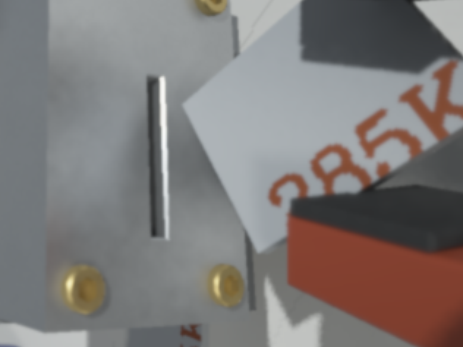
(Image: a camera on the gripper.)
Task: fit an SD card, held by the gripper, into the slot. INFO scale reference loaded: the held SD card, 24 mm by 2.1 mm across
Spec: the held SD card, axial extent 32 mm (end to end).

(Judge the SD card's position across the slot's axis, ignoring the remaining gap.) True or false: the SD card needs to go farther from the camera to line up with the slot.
False

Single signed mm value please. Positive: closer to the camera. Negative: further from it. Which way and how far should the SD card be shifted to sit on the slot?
1.5

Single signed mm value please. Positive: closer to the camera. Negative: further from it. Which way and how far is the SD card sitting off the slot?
-1.5

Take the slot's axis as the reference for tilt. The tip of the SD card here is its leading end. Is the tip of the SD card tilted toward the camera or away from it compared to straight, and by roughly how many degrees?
Toward the camera, 13°

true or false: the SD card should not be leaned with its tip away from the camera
false

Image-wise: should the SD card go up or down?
Up

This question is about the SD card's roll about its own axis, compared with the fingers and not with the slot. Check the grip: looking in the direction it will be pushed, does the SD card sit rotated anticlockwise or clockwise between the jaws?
It sits rotated clockwise between the jaws.

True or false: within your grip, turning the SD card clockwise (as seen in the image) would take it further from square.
True

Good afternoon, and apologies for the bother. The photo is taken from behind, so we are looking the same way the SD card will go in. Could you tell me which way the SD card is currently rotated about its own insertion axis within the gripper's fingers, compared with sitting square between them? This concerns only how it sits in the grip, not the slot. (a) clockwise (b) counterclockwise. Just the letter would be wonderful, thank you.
a

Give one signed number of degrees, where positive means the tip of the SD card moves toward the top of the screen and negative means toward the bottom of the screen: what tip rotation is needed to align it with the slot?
28

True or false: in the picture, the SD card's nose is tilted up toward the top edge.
False
